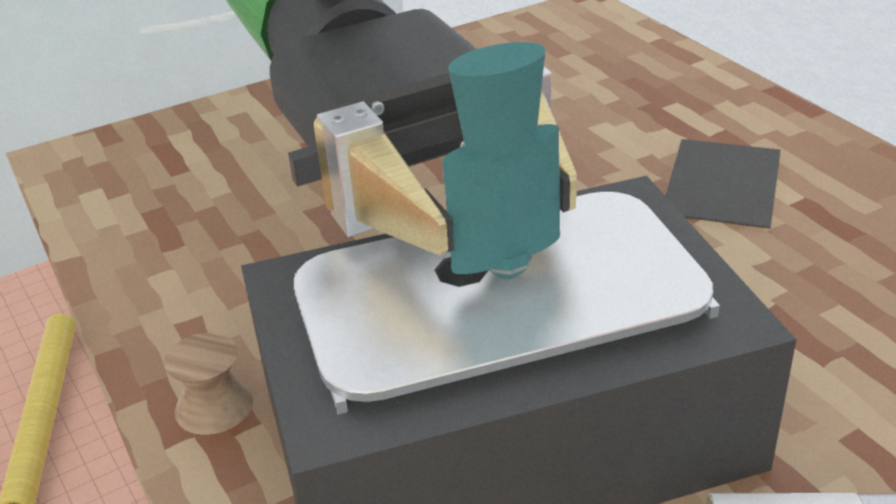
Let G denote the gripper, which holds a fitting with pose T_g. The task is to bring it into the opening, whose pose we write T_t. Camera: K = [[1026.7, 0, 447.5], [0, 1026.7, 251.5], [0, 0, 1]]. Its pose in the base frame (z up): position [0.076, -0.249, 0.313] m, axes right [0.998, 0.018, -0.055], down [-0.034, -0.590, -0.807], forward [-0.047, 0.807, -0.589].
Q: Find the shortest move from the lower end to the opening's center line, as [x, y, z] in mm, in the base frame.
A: [-15.7, 2.8, 0.0]
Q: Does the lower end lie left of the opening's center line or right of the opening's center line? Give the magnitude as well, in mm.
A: 15.7 mm right
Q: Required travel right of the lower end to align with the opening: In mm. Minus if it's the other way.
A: -15.7
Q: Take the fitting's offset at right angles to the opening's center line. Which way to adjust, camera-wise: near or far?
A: Far.
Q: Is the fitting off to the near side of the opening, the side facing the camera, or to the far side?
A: near
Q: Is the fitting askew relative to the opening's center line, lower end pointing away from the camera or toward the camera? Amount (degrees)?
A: 1 deg toward
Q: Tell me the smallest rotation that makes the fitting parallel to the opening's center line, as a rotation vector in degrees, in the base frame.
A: [1, 1, 0]
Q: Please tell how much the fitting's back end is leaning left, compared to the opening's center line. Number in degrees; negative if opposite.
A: 1
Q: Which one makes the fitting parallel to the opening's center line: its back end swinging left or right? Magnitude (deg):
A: 1 deg right
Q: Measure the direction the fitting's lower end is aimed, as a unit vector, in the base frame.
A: [0.02, -0.02, -1.00]
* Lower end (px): [508, 273]
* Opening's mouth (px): [461, 270]
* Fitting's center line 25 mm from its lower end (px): [504, 210]
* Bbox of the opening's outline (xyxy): [437, 255, 485, 285]
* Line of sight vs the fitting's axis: 54 deg
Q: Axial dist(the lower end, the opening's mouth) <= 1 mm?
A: Yes
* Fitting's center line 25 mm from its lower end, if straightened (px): [506, 211]
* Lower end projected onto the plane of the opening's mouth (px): [508, 273]
